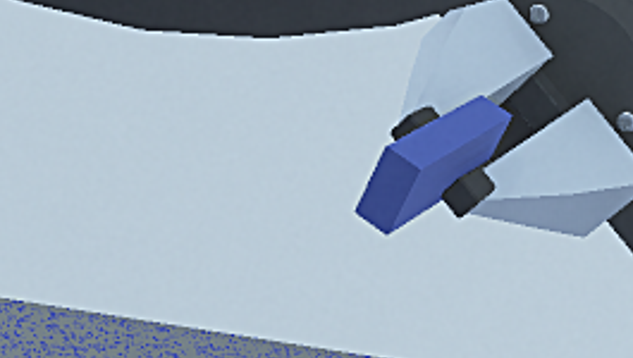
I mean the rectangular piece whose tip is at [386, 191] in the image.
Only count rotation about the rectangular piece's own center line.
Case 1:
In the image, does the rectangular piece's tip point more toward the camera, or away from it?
toward

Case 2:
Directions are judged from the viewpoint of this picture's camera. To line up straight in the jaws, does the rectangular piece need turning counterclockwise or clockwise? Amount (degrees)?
18.5 deg clockwise

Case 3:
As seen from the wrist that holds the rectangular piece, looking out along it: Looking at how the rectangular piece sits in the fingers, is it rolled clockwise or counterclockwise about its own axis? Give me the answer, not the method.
clockwise

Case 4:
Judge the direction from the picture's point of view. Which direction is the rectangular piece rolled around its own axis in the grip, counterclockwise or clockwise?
counterclockwise

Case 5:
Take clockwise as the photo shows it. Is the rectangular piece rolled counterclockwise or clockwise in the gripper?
counterclockwise
